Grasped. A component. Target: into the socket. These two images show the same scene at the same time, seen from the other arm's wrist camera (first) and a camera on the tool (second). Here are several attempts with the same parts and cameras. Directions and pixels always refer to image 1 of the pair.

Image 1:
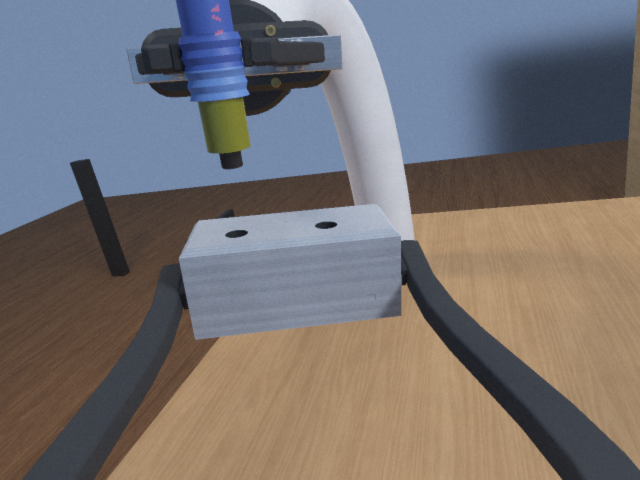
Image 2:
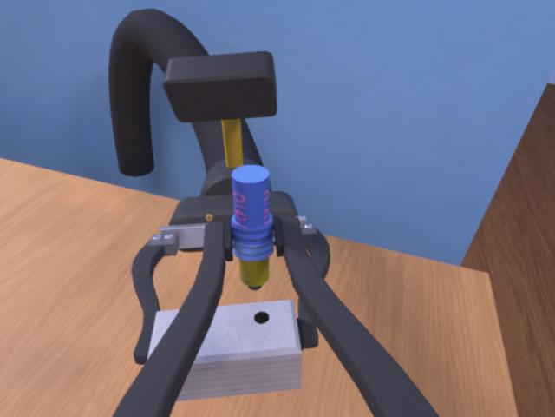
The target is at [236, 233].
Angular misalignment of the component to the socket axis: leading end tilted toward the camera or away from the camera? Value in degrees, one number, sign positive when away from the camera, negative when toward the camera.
1.6
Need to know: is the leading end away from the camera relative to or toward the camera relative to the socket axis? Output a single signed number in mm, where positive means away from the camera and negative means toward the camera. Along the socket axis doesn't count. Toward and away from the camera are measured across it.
-0.4
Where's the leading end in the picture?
[232, 166]
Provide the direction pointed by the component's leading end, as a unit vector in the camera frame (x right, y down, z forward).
[0.09, 0.91, 0.40]

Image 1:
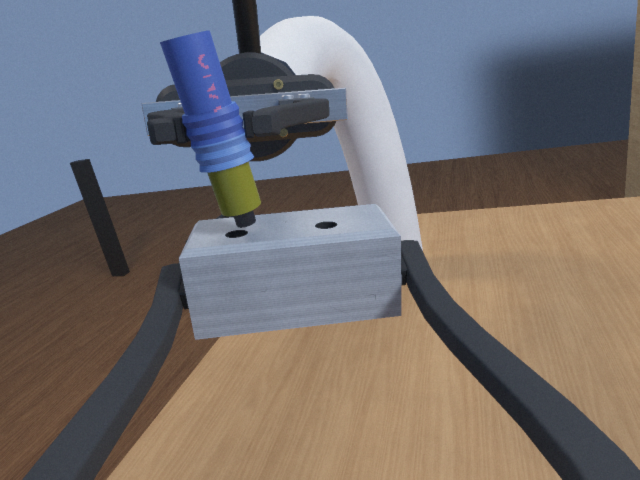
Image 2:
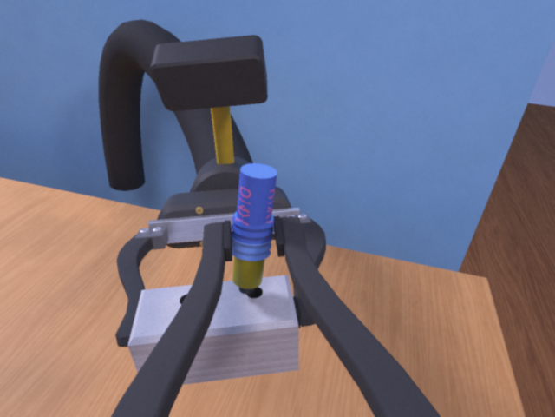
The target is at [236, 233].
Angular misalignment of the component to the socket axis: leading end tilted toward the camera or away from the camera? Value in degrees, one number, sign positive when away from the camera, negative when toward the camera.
2.0
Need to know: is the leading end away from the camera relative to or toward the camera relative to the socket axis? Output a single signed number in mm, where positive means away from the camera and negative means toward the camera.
0.3
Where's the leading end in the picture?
[246, 223]
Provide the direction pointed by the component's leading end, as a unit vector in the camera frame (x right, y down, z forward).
[0.22, 0.88, 0.43]

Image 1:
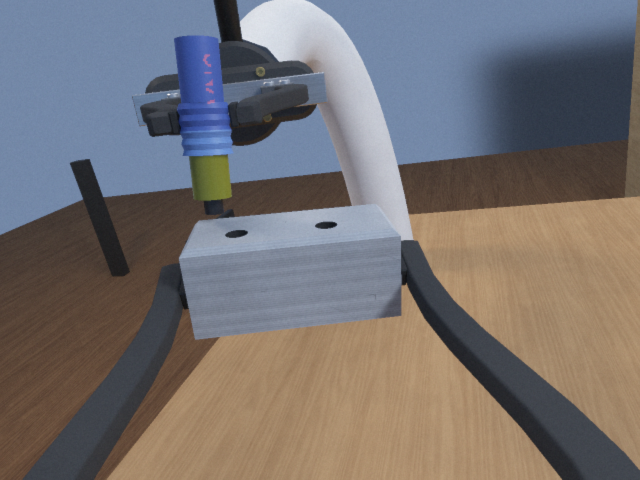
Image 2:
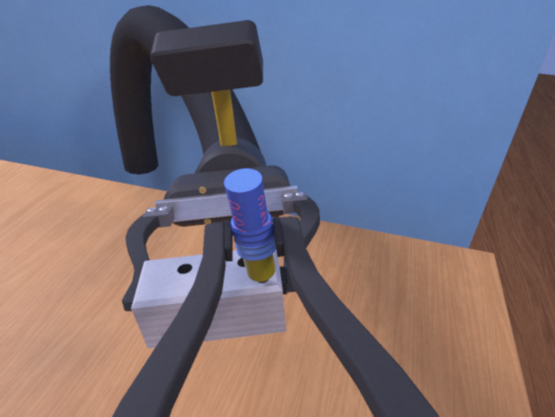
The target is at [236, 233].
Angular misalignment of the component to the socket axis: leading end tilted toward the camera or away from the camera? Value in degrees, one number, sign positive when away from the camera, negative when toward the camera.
-6.7
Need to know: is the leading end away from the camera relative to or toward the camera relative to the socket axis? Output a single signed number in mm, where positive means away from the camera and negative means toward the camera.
14.7
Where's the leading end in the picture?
[214, 213]
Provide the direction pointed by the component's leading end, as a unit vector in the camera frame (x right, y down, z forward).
[0.04, 0.97, 0.25]
